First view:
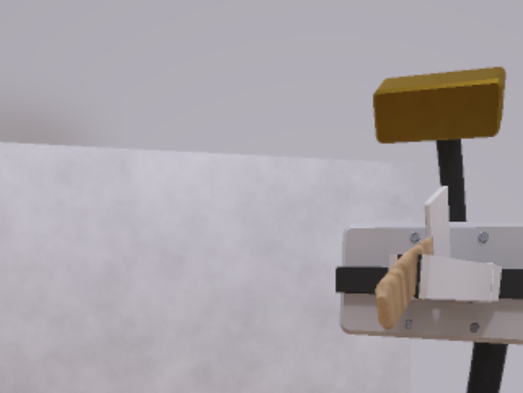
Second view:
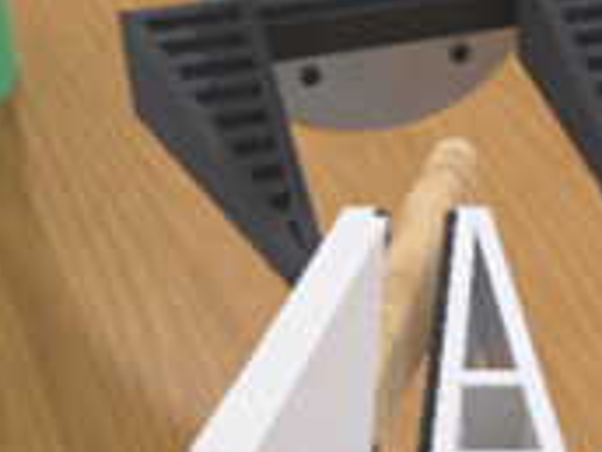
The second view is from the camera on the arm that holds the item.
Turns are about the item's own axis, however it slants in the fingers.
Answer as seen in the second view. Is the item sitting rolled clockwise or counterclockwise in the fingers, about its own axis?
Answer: Clockwise
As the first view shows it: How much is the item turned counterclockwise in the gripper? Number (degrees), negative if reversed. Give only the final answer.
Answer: 5
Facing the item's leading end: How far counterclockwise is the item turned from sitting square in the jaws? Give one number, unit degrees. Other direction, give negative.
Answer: 5
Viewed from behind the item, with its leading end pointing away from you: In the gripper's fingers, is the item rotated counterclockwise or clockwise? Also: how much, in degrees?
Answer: 5 degrees clockwise
